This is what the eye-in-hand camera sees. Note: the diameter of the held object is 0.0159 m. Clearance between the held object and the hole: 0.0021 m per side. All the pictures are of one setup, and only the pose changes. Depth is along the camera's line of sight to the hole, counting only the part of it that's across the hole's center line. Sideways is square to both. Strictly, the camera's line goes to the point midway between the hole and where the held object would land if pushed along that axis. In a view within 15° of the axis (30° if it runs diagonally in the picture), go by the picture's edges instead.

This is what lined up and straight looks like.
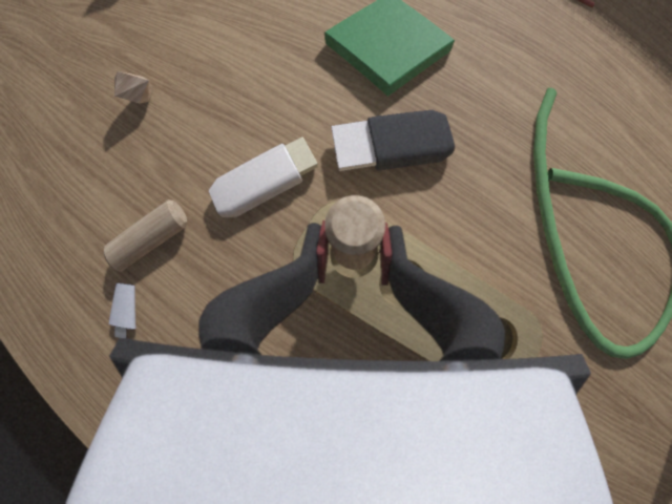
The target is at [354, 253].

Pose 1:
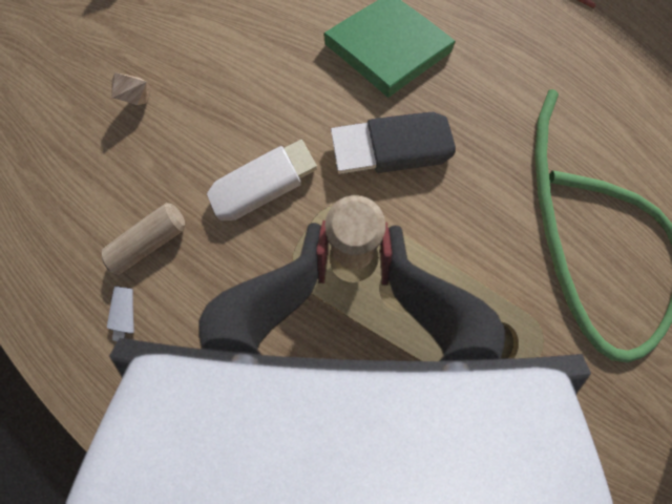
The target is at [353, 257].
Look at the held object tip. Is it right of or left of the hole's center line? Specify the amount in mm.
0.1 mm left
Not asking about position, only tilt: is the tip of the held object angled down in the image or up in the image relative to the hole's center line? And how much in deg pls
0°
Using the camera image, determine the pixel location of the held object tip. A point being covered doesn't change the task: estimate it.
[353, 249]
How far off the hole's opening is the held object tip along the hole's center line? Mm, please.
Hard to tell when looking along the axis: about 0 to 13 mm. A side view would help.

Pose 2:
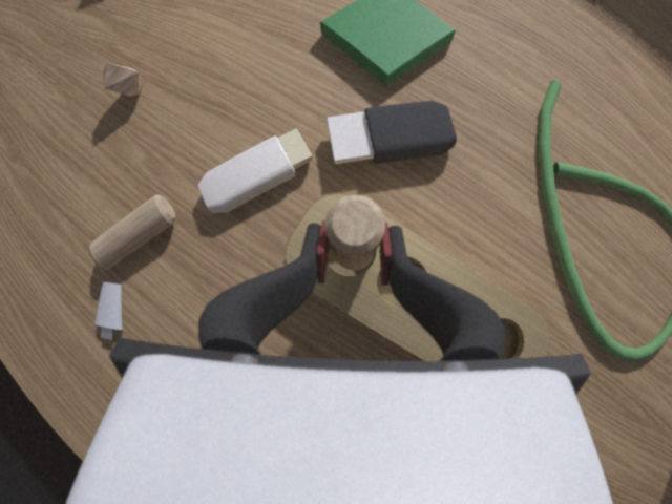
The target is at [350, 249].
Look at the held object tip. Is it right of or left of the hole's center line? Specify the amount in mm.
1.4 mm right
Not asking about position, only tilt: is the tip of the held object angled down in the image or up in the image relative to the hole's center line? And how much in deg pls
0°
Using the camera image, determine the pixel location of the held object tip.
[353, 249]
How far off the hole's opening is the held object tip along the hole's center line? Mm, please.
Hard to tell when looking along the axis: about 0 to 5 mm. A side view would help.

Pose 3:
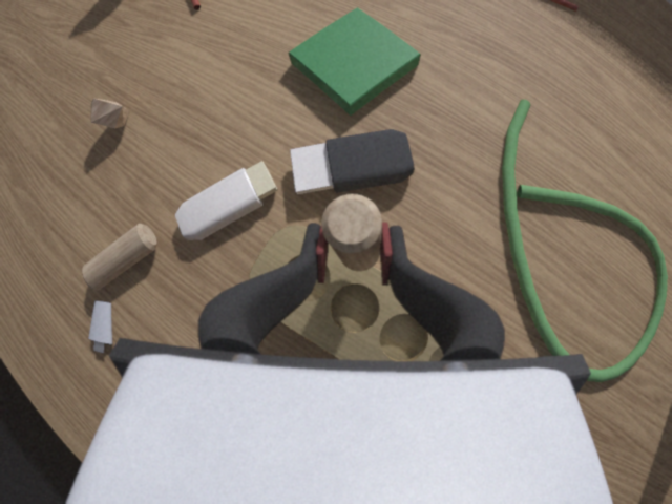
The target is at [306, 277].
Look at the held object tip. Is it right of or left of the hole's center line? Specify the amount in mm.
22.1 mm right
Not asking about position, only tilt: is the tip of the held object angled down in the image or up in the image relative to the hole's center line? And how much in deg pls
1° down
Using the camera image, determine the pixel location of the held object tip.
[359, 251]
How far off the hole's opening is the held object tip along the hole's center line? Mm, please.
Hard to tell when looking along the axis: about 1 to 17 mm. A side view would help.

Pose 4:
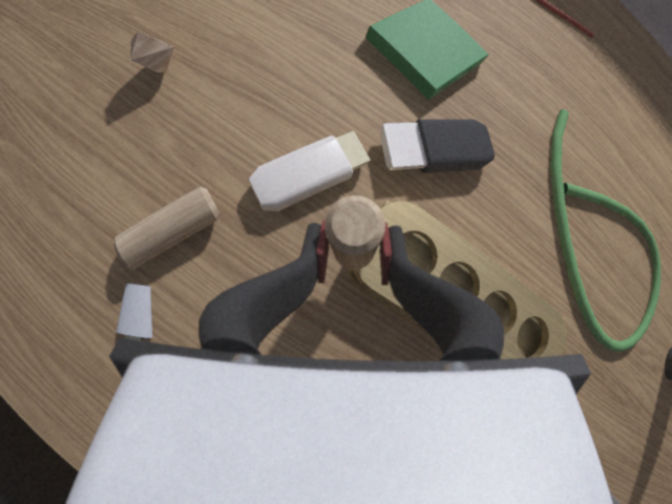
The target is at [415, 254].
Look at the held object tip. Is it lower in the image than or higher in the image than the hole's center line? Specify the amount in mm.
12.0 mm higher
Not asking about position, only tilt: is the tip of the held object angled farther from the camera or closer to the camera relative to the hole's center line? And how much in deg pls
10° farther
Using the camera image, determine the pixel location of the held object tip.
[354, 249]
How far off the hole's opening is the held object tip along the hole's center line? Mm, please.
3.0 mm
